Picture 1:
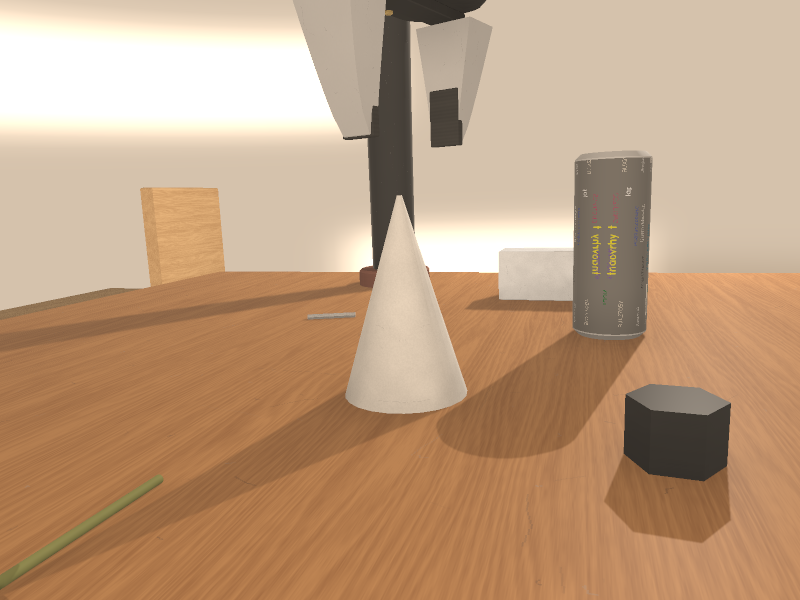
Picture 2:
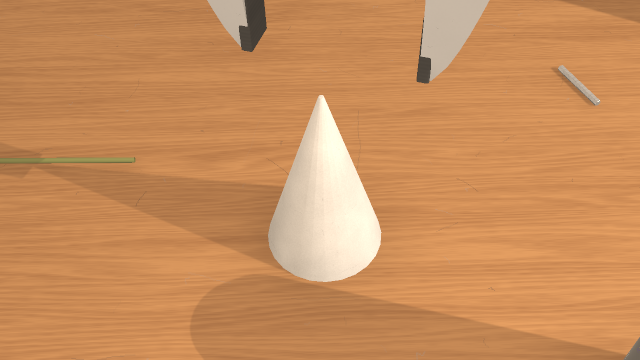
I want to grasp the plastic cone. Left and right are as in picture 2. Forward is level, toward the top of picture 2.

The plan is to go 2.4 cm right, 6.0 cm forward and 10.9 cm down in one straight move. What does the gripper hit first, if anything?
Nothing
